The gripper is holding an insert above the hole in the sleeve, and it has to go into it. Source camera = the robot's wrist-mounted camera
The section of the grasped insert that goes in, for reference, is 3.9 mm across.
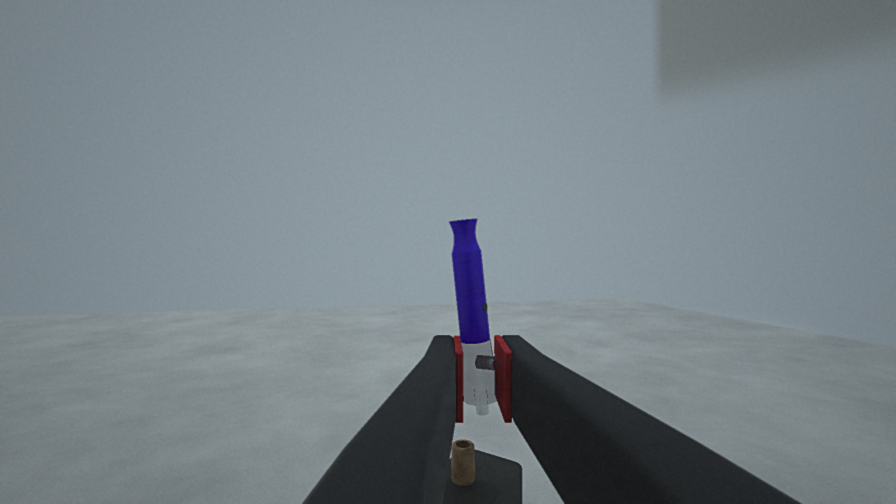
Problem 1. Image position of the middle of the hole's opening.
[463, 444]

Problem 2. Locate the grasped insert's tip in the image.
[482, 412]

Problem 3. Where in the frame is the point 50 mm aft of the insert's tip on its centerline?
[466, 252]

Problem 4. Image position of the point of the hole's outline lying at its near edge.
[462, 447]

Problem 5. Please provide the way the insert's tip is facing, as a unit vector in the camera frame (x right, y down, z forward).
[0.10, 0.99, 0.03]

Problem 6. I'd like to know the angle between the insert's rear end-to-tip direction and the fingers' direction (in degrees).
88°

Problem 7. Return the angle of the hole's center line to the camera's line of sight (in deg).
64°

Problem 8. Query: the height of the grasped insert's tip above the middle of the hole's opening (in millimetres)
10 mm

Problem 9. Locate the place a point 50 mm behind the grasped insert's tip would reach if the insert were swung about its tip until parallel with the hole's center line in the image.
[482, 251]

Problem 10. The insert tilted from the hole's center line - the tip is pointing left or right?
right

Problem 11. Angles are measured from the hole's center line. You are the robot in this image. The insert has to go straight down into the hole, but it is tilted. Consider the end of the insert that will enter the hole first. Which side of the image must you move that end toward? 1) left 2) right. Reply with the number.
1

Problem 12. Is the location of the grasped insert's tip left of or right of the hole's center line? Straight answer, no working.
right

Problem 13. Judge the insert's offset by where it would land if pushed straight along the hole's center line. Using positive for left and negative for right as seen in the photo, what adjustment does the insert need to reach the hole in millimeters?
+6 mm

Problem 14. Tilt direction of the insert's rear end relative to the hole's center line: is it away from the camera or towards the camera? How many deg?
towards, 2°
